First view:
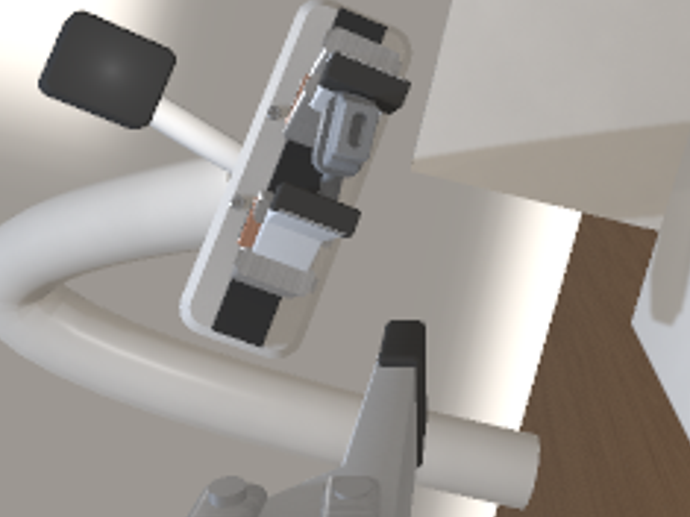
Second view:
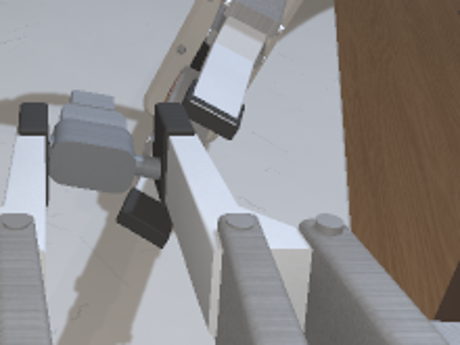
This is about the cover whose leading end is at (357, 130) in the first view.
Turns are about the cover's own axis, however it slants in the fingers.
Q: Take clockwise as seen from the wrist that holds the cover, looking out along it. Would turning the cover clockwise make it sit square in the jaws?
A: no
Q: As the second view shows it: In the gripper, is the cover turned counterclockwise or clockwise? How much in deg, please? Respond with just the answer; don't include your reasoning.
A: clockwise, 9°
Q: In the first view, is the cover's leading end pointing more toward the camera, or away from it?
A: toward
